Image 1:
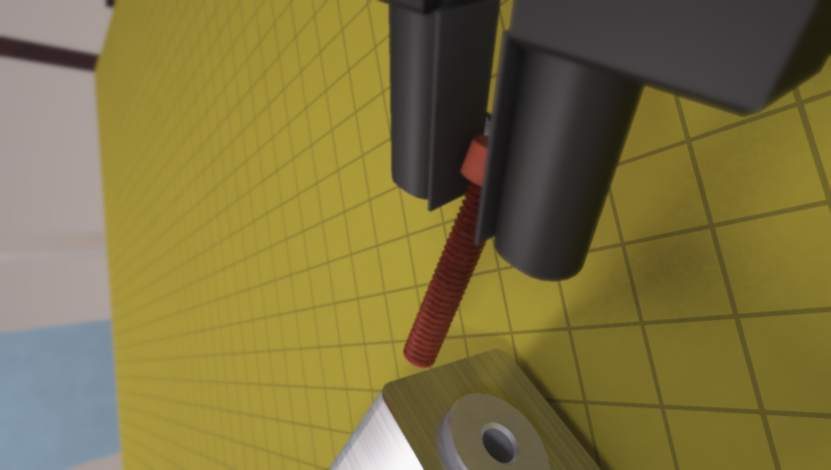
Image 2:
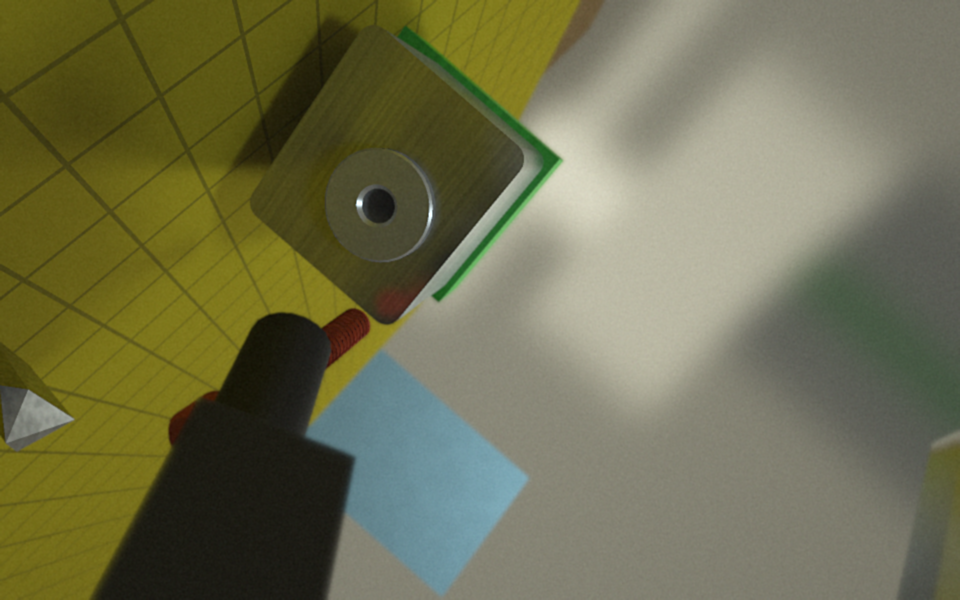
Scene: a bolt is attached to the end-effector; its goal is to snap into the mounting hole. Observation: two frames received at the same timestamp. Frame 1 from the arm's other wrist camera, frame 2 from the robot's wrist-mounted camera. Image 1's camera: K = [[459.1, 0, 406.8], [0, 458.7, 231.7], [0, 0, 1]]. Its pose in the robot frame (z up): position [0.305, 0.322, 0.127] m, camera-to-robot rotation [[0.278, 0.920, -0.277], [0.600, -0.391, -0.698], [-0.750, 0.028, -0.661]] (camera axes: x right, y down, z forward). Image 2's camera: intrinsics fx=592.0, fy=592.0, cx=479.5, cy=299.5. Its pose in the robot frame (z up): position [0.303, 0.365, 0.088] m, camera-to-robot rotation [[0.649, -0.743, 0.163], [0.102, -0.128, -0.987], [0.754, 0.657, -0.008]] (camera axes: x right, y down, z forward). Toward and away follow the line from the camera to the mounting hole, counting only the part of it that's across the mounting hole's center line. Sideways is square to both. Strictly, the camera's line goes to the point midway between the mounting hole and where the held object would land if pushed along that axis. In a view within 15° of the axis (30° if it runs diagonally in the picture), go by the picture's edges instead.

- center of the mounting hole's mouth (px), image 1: (500, 443)
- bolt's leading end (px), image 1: (418, 356)
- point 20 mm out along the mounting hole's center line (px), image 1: (567, 374)
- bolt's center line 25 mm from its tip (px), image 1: (470, 231)
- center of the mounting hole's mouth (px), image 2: (376, 206)
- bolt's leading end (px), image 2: (356, 322)
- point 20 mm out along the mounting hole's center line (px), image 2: (327, 214)
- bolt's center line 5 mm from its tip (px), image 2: (342, 333)
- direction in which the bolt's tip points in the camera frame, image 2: [0.31, -0.35, 0.88]
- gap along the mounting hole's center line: 6 mm
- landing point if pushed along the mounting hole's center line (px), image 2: (369, 314)
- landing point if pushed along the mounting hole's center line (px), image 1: (403, 378)

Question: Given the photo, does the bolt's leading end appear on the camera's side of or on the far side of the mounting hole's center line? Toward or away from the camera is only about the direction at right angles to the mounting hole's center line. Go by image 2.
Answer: far side

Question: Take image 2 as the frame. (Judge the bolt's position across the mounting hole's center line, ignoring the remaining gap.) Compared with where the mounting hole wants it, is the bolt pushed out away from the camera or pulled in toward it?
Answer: Pushed out

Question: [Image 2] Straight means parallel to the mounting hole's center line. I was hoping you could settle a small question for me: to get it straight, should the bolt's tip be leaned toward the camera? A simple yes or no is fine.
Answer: No

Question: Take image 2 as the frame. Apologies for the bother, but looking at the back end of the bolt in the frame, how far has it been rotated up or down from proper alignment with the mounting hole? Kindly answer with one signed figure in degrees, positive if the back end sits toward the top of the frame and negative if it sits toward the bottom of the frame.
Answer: -5°

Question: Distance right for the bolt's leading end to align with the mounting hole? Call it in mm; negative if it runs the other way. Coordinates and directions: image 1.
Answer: +20

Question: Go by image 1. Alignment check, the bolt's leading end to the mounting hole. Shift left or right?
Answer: right
